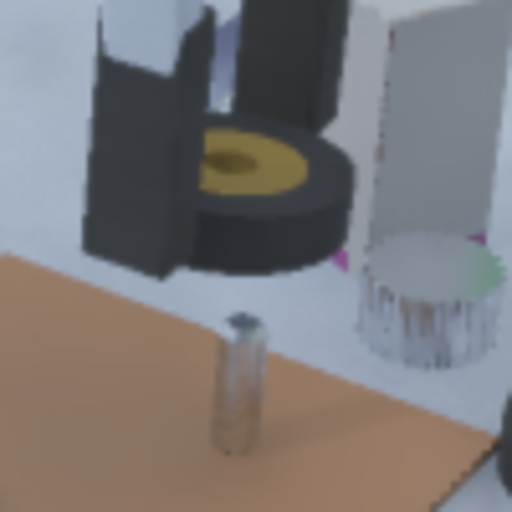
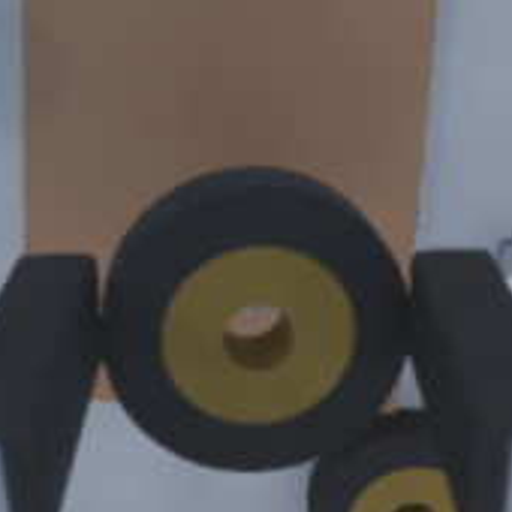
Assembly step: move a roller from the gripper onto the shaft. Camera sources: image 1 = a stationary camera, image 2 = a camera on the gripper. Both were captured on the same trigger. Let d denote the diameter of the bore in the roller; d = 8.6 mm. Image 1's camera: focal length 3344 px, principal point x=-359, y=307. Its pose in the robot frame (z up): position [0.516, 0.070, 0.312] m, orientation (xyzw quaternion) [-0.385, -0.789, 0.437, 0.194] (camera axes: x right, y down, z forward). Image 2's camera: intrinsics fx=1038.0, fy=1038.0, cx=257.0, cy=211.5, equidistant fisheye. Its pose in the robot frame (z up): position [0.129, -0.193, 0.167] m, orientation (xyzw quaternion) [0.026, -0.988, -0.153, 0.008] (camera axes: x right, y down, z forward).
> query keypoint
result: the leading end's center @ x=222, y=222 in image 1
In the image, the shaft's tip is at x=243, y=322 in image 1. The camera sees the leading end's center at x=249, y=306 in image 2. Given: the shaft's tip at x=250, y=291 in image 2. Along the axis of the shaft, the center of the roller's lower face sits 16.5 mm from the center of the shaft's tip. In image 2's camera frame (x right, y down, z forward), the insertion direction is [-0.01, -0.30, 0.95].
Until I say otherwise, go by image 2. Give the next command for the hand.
Swing the roller's back end 6° left, pivoting on its leading end. Move the roller 4.7 mm away from the camera. Then slide it straight on.
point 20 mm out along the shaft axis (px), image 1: x=252, y=211
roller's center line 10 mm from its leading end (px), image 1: x=230, y=163
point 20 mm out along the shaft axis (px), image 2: x=250, y=350
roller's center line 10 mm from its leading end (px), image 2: x=258, y=337
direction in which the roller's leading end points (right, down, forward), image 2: [-0.12, -0.30, 0.95]
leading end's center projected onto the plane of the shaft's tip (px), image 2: x=249, y=261
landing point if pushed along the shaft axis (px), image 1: x=216, y=313
